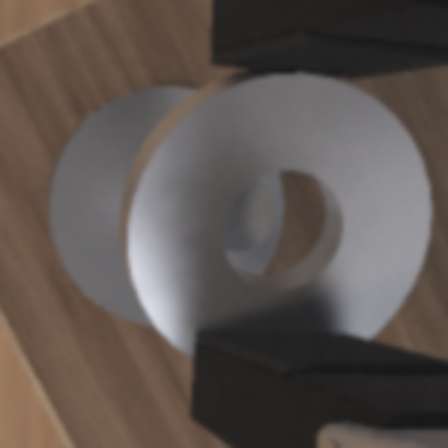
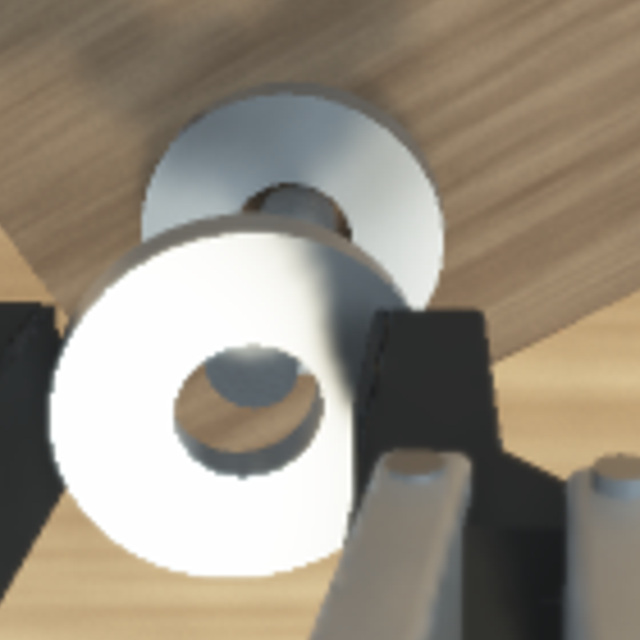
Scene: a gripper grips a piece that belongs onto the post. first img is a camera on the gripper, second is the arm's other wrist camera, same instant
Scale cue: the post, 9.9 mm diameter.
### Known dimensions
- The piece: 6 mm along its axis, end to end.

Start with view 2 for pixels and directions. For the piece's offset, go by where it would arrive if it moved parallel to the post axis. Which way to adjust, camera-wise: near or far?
Far.

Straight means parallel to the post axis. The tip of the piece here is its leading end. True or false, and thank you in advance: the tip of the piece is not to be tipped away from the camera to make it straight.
True

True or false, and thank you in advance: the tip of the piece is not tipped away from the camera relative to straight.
False

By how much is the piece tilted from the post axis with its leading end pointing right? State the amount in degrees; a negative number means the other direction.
-14
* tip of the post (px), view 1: (237, 212)
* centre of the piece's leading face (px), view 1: (269, 217)
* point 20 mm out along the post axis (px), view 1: (291, 217)
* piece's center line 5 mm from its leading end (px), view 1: (282, 229)
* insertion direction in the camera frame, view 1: [-0.25, -0.02, 0.97]
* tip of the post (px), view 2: (251, 366)
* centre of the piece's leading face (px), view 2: (242, 386)
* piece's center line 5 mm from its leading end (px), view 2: (248, 409)
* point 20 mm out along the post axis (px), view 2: (220, 461)
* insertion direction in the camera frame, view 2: [0.03, -0.40, 0.91]
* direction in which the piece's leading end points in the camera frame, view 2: [-0.22, -0.39, 0.89]
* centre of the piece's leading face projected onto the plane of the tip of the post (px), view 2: (253, 352)
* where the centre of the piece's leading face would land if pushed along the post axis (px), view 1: (249, 215)

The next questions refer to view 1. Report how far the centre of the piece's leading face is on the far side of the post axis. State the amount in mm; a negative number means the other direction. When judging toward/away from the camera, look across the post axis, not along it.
1.6

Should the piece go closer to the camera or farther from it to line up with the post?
Closer

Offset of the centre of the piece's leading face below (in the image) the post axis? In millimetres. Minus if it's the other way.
0.2
